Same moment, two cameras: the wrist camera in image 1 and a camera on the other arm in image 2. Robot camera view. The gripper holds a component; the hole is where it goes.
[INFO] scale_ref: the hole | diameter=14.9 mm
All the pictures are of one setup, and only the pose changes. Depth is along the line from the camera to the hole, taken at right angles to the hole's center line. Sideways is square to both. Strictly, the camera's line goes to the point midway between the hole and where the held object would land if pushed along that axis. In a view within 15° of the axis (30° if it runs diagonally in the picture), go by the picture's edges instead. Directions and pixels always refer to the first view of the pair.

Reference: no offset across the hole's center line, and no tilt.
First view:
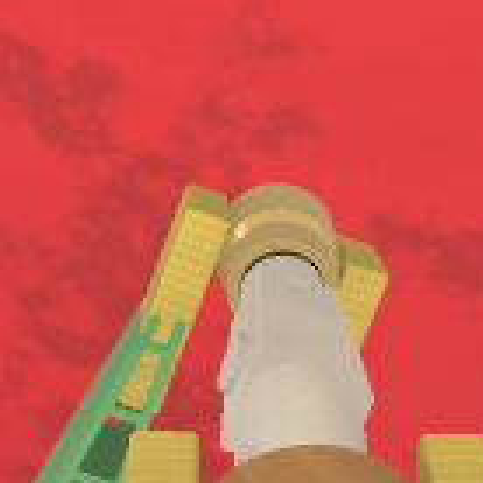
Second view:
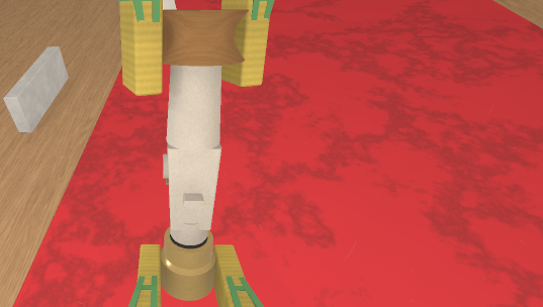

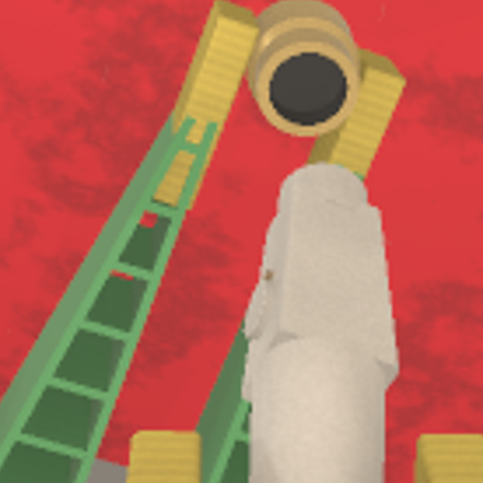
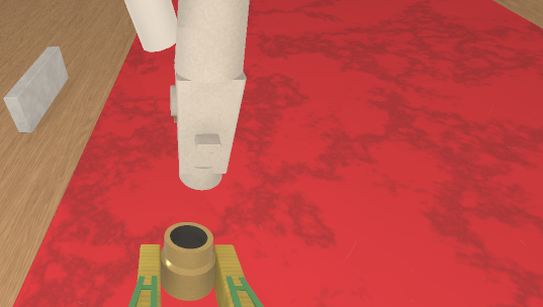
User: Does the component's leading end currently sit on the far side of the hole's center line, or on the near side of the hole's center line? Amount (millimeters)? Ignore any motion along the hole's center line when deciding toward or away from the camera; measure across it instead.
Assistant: far side, 6.6 mm

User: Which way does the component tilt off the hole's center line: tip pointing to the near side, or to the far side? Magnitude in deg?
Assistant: near side, 12°

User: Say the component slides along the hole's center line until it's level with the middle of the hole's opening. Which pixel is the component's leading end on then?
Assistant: [307, 122]

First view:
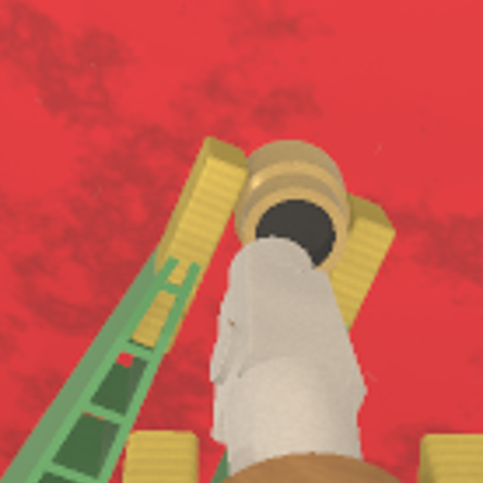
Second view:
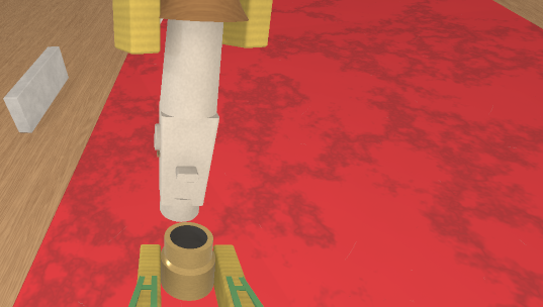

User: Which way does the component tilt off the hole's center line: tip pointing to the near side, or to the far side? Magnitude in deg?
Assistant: near side, 4°

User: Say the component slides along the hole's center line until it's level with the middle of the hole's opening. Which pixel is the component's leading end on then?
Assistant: [268, 239]

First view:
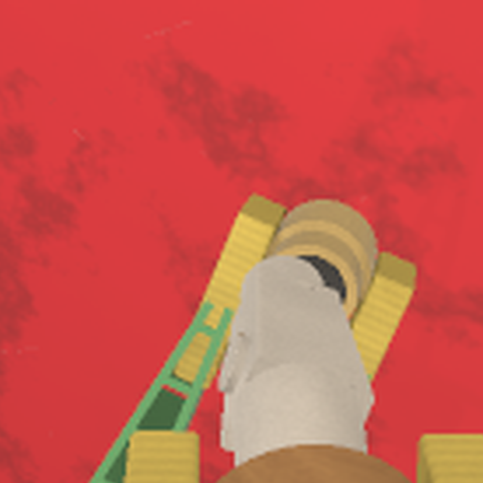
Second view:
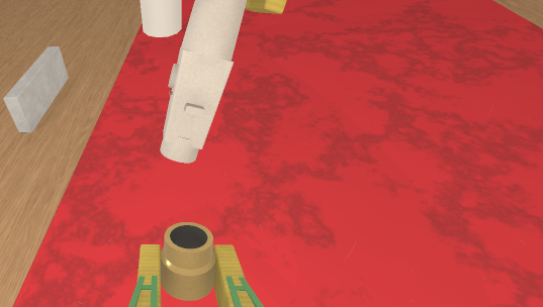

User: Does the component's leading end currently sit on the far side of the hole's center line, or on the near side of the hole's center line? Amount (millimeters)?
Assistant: near side, 12.0 mm

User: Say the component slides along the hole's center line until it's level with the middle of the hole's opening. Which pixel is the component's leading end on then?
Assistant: [310, 229]
